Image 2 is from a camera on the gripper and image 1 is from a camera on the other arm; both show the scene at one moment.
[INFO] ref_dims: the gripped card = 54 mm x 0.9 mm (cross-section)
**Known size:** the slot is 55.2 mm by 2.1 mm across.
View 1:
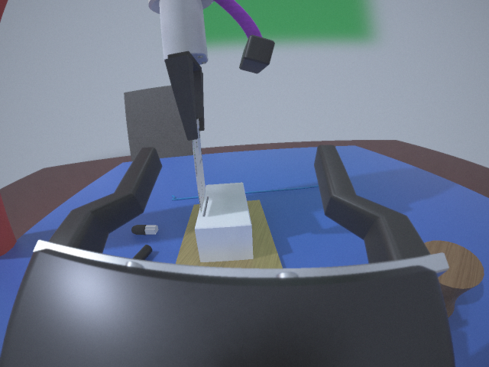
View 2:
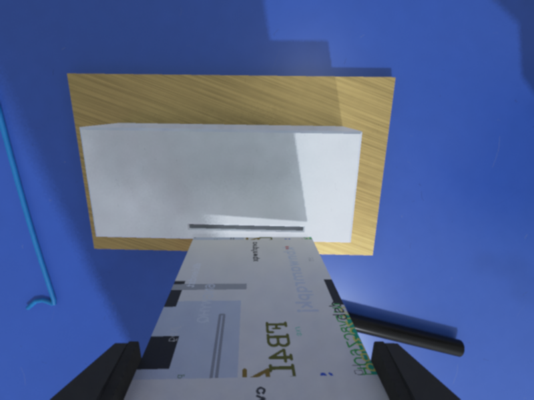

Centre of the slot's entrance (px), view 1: (206, 205)
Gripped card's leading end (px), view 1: (203, 200)
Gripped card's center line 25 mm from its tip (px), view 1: (200, 179)
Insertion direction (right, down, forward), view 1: [0.05, 0.95, 0.31]
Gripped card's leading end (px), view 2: (252, 237)
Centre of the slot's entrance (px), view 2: (246, 227)
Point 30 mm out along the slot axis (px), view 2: (240, 256)
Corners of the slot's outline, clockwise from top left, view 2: (189, 224), (302, 227), (302, 231), (189, 228)
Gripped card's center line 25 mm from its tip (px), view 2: (253, 263)
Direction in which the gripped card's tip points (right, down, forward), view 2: [-0.04, -0.29, 0.96]
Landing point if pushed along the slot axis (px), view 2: (253, 231)
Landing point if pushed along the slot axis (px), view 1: (204, 207)
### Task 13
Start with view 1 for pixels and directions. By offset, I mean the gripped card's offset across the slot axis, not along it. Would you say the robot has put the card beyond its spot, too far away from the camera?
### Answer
No
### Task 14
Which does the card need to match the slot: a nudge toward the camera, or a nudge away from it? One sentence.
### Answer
It needs a nudge away from the camera.
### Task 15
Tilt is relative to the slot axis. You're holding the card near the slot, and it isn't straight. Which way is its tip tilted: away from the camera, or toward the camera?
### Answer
away
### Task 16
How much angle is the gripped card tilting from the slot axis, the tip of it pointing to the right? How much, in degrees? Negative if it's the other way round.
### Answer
0
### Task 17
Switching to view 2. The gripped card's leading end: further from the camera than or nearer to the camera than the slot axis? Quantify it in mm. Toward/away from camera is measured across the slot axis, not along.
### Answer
1.3 mm further
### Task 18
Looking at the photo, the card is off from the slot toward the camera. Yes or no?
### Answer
No
